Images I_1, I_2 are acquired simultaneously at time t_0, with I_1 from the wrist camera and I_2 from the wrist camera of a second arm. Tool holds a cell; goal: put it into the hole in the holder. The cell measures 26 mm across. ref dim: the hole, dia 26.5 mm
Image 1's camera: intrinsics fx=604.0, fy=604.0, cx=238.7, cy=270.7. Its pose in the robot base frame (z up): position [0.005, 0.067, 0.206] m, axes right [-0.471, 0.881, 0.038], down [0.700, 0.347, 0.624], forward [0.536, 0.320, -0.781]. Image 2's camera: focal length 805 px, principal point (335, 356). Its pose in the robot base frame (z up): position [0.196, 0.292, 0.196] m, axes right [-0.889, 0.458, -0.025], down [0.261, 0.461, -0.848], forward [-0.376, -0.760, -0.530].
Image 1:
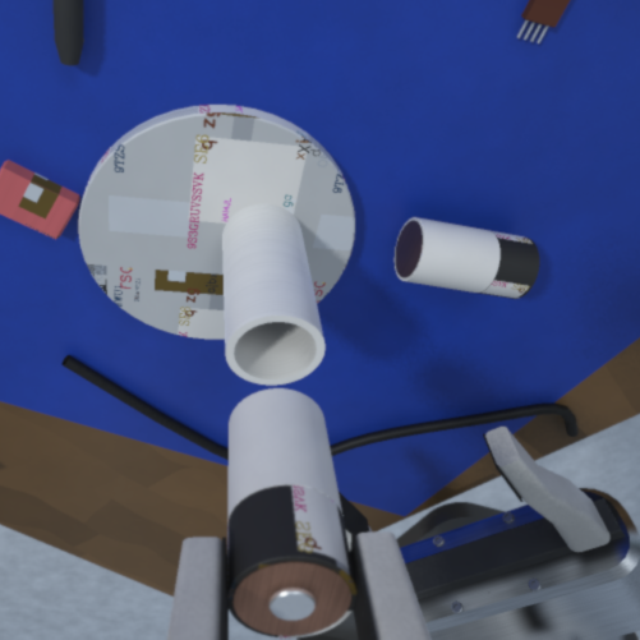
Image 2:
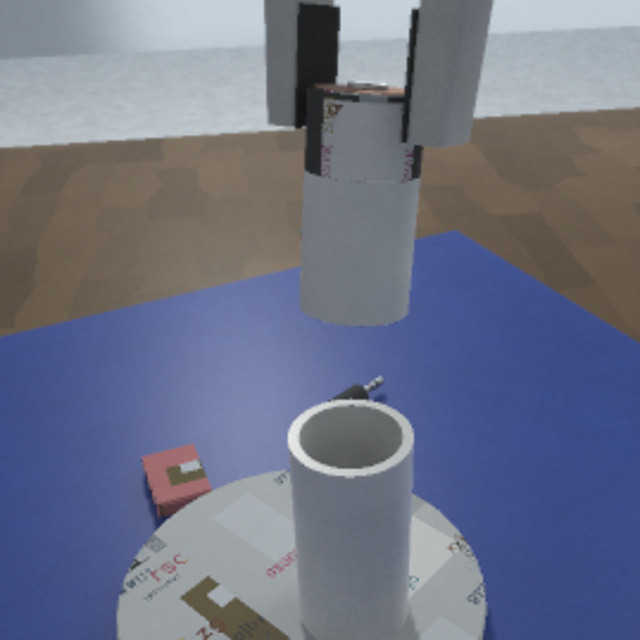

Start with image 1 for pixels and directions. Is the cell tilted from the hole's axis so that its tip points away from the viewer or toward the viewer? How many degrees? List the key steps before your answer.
Tip at (276, 425)
50 mm back along its center line: (292, 600)
If it were straight, that would be at (297, 624)
The difference has a component of 19.1 px toward the viewer
At about 2.1 px/mm, that's 19.1 / 2.1 = 9.1 mm
Its rear end leans asin(9.1 / 50) = 10° that way, so its tip points away from the viewer
So: away, 10°

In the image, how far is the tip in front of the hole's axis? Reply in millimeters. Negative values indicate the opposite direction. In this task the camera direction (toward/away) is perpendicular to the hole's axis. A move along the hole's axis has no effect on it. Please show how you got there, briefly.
Image 1: tip at (276, 425), hole at (275, 352)
Image 2: tip at (353, 308), hole at (350, 435)
Let g be the gap along the axis, d the offset away from image 1's camera, and s the offset to the right in image 1
s ≈ -2.0 mm
In image 1 it looks 19.6 mm out along the axis: 0.73 g + 0.69 d = 19.6
In image 2 it looks 30.1 mm out along the axis: 0.79 g - 0.54 d - 0.29 s = 30.1
Solving: g = 33.0 mm, d = -6.5 mm
So: 6.5

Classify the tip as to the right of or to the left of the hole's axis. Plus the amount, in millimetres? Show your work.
Tip at (276, 425), hole at (275, 352)
Gap along the axis ≈ 33.0 mm
Pushed straight in, it lands at (267, 338)
Its miss has a component of 6.3 px to the left
Scale that way ≈ 3.16 px/mm
Offset = 6.3 / 3.16 = 2.0 mm
So: left, 2.0 mm

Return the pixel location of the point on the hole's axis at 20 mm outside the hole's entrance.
(281, 401)

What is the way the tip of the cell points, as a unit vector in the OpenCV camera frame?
[-0.01, -0.47, 0.88]

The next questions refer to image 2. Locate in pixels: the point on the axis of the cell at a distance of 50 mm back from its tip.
(367, 88)

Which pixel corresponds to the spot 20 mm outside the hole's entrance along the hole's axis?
(349, 369)

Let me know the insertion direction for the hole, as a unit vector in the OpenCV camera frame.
[0.02, 0.85, 0.53]

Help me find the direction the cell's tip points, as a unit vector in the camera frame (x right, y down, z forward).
[-0.05, 0.92, 0.38]

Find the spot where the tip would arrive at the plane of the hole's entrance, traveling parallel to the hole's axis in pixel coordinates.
(355, 419)
